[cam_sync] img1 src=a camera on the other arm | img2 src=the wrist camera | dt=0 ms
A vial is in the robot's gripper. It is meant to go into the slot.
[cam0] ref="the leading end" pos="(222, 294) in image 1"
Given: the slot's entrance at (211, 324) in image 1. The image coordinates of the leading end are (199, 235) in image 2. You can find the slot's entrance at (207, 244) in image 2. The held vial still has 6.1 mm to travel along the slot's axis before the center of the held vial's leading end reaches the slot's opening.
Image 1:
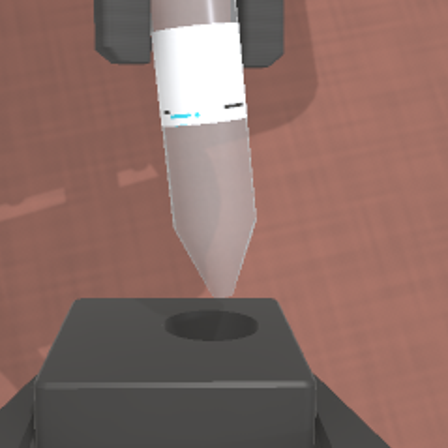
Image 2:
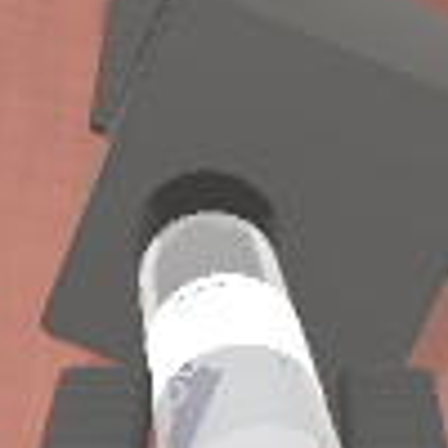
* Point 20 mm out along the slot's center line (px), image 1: (212, 212)
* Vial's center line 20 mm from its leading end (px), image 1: (210, 179)
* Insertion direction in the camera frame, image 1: [-0.01, 0.99, 0.17]
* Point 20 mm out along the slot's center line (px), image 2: (201, 307)
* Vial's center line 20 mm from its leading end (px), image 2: (215, 306)
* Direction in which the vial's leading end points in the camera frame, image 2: [-0.12, -0.31, 0.94]
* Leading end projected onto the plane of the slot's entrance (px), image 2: (201, 218)
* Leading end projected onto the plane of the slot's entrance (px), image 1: (222, 329)

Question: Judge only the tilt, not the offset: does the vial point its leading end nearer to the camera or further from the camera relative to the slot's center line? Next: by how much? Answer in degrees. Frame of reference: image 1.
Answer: Further, 1 degree

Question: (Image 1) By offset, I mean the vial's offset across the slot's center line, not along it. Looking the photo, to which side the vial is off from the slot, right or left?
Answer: Right

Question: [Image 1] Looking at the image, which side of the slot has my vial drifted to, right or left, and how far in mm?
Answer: Right, 1.9 mm

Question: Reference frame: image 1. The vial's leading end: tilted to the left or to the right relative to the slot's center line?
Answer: Right

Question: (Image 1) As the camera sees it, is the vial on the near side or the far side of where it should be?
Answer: the near side

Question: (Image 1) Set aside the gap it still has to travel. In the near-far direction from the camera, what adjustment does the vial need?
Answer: Move it farther from the camera.
